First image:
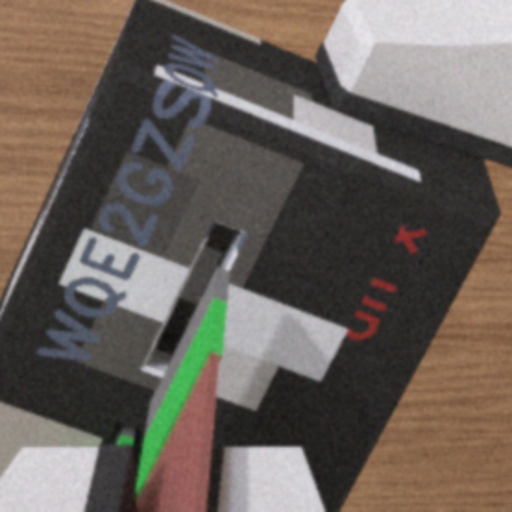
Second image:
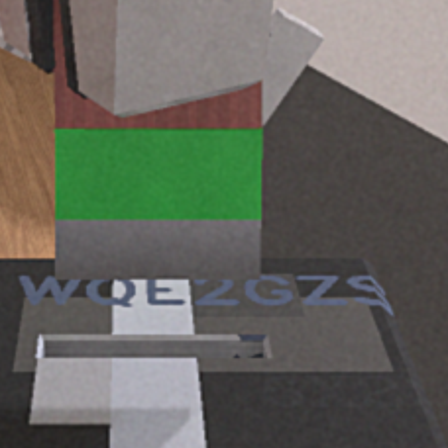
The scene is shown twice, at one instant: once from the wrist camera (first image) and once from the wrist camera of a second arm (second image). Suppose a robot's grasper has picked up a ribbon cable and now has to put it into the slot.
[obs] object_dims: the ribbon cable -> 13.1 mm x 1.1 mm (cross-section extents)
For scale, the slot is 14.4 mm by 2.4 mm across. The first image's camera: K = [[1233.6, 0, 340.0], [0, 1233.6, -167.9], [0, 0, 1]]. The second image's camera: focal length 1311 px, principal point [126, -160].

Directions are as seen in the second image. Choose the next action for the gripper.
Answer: It's lined up and straight, so push it straight in.
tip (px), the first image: [189, 337]
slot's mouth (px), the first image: [193, 302]
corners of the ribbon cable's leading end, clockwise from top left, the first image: [217, 266], [230, 271], [163, 406], [150, 401]
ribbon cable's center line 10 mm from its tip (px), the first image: [178, 428]
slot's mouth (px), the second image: [153, 346]
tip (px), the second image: [157, 276]
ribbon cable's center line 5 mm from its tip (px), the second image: [157, 202]
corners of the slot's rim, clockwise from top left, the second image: [43, 336], [263, 336], [267, 355], [41, 355]
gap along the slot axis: 4.8 mm
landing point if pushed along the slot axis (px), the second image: [157, 346]
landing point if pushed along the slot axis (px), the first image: [194, 299]
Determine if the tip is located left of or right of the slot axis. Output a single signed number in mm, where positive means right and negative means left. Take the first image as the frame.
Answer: 0.1
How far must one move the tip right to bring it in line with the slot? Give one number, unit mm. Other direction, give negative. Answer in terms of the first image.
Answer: -0.1
